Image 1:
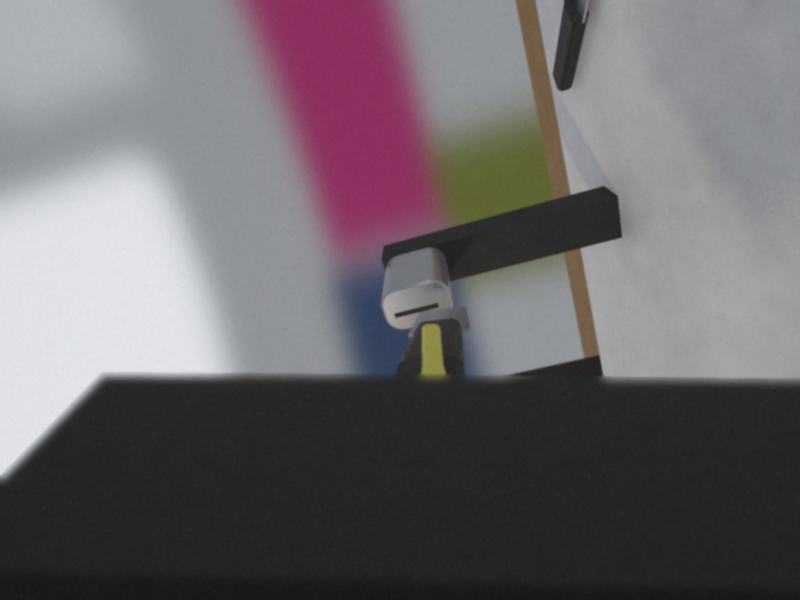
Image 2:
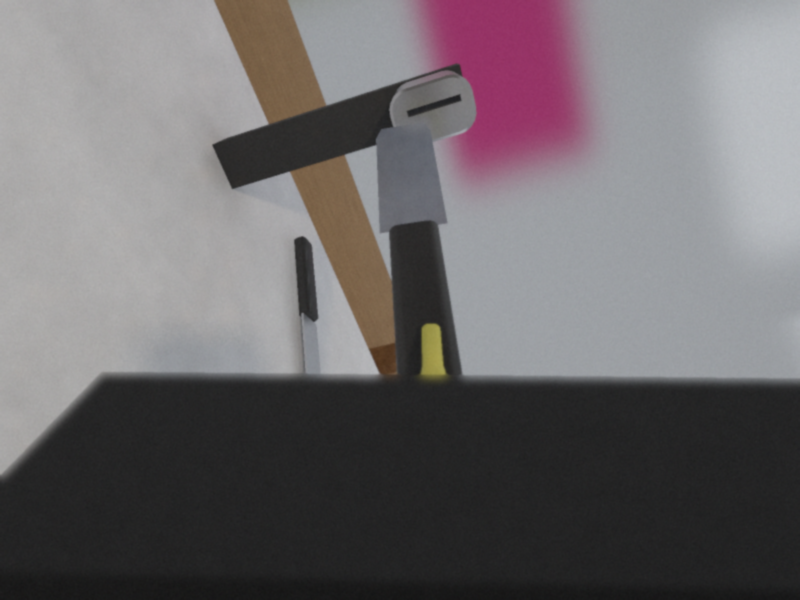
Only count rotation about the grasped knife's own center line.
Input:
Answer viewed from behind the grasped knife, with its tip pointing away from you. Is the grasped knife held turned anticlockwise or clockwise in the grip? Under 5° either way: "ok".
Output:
anticlockwise

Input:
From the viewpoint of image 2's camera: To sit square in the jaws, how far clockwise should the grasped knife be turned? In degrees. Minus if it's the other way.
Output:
9

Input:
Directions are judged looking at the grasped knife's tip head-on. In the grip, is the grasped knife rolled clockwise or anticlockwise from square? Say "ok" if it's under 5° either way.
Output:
clockwise

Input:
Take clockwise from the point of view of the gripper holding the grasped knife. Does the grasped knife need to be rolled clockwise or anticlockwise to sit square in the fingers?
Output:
clockwise
